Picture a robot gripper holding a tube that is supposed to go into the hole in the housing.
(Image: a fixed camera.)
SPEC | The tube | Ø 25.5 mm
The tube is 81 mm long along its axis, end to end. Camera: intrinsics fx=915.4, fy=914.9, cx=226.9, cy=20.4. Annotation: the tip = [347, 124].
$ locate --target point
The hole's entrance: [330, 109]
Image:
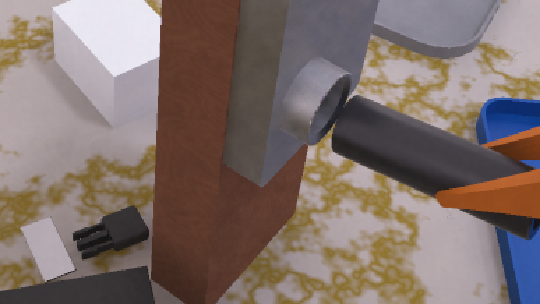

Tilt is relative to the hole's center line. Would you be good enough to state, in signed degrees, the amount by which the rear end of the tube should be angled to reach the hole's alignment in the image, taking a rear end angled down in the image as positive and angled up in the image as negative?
+6°
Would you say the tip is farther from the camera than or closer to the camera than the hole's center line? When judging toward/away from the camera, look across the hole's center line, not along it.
Farther
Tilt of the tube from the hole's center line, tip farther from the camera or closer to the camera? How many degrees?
Farther, 6°
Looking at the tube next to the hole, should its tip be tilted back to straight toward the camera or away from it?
Its tip should be tilted back toward the camera.
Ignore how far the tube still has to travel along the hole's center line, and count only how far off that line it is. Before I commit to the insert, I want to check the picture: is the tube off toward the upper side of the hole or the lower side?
It's off toward the lower side in the picture.
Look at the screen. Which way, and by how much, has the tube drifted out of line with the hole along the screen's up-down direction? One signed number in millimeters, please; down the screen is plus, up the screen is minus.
+2 mm
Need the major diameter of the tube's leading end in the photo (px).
62 px
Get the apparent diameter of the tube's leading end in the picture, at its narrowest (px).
23 px
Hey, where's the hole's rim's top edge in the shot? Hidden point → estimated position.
[346, 81]
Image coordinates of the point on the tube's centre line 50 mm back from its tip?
[462, 174]
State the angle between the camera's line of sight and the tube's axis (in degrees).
69°
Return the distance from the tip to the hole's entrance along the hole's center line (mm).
6 mm
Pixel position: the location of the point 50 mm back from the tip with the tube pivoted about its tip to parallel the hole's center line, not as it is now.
[459, 187]
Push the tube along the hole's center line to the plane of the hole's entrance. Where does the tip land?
[334, 116]
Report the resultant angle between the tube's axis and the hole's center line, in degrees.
9°
